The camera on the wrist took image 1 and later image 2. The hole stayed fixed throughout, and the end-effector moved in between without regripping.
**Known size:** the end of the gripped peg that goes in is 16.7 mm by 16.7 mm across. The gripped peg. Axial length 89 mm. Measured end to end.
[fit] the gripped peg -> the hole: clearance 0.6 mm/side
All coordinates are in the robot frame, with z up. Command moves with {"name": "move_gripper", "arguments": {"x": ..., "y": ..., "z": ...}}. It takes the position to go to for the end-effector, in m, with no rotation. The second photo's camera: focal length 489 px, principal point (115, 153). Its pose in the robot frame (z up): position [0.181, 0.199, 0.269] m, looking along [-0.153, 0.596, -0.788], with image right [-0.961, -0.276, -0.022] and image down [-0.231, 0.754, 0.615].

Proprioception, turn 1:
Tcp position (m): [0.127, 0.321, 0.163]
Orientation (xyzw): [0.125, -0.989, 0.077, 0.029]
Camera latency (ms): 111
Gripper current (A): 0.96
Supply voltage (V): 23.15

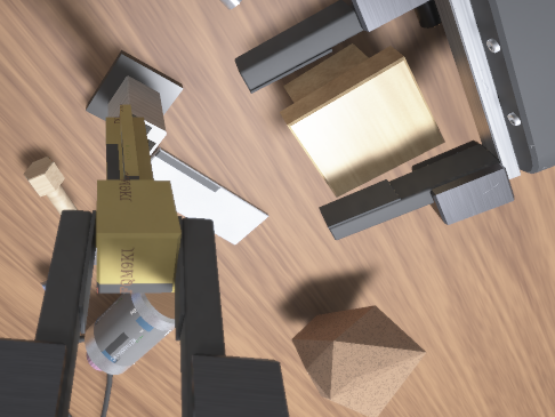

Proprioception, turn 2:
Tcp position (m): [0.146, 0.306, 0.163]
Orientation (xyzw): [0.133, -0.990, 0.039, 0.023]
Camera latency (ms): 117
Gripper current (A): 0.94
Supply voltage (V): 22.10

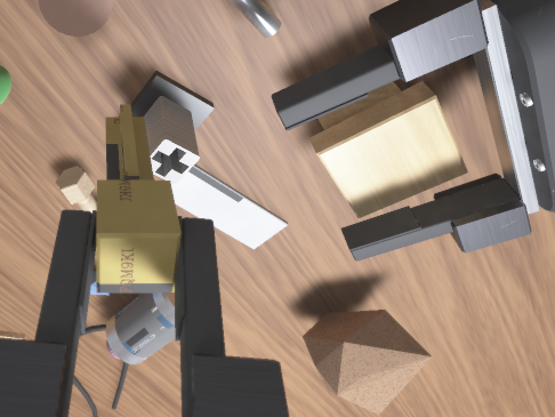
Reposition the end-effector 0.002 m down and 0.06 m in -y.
{"name": "move_gripper", "arguments": {"x": 0.146, "y": 0.246, "z": 0.161}}

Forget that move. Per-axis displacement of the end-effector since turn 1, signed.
[0.019, -0.015, 0.000]
